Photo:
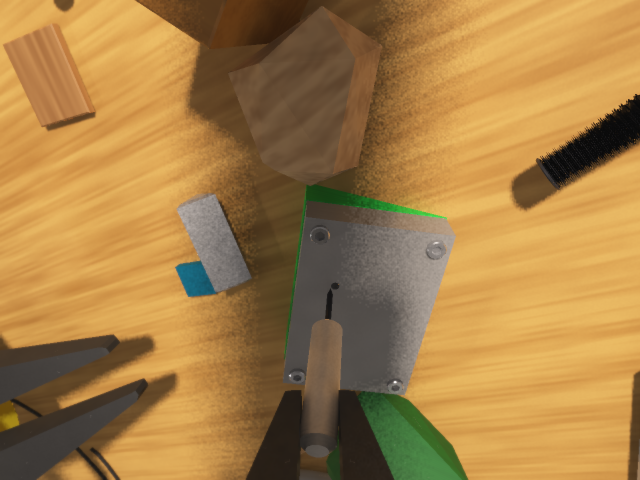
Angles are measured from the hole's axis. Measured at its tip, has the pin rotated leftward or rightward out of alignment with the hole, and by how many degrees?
Rightward, 5°
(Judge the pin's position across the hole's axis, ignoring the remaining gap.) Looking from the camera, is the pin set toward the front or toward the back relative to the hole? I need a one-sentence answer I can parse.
It is set toward the back.
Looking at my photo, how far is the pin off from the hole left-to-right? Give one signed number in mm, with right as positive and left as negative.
-1.7 mm
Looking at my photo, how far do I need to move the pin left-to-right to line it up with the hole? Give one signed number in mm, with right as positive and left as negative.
+1.7 mm
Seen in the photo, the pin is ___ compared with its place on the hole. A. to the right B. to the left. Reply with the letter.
B
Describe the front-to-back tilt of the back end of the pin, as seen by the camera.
Leaning away from the camera
